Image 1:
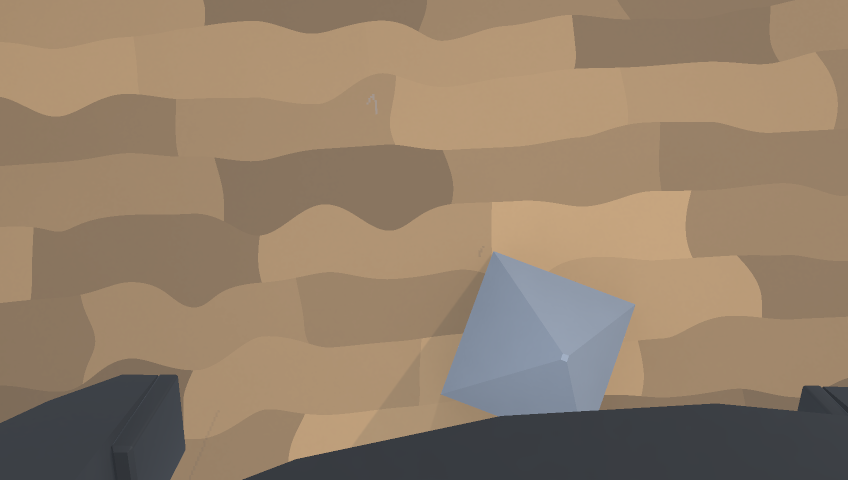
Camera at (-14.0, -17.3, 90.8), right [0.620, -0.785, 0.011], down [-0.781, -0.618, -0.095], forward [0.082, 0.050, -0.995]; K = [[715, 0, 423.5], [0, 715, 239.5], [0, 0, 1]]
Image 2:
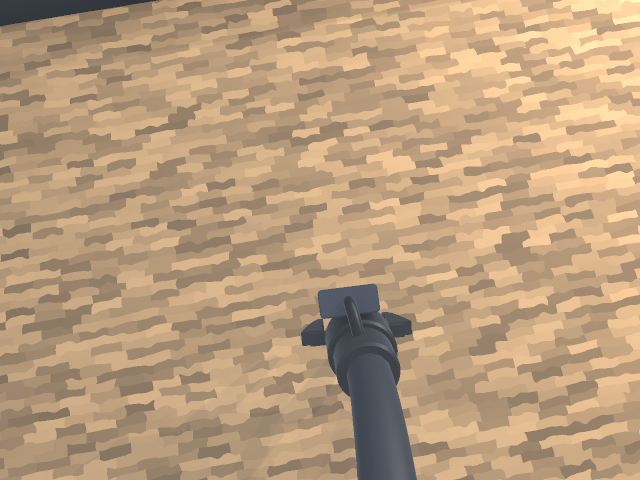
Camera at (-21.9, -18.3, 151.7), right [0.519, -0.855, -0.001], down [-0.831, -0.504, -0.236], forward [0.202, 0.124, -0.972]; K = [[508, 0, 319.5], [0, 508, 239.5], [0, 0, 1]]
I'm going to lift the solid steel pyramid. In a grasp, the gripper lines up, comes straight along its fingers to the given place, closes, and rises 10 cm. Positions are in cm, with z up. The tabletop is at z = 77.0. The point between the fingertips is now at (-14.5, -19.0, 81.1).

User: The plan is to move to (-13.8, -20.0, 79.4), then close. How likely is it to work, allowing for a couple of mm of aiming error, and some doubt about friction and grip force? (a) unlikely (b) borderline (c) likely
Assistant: a

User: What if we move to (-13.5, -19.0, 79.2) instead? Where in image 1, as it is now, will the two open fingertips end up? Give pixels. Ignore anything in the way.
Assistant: (260, 346) and (766, 355)

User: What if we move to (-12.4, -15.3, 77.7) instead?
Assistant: (166, 167) and (603, 176)
